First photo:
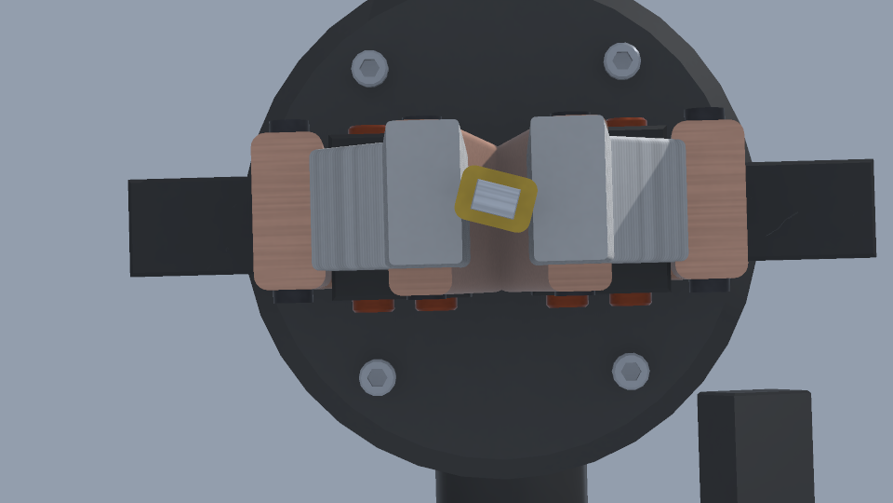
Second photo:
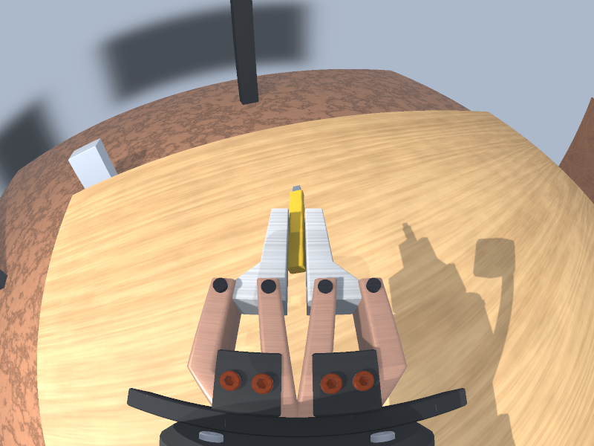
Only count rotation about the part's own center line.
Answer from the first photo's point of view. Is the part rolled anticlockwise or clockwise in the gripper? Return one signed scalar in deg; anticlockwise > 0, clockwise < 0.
-16
